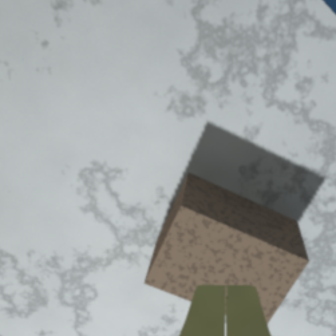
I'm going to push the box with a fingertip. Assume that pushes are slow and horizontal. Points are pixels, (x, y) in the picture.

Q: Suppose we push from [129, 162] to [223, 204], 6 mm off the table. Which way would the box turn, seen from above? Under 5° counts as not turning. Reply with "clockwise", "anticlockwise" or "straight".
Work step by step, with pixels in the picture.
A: In the picture, it goes mostly right.
The center of mass is at [225, 250]. Projected to the push's height, it's at [226, 237].
The push's line passes above the center of mass.
Pushing right, above the center of mass, turns it clockwise.
Answer: clockwise
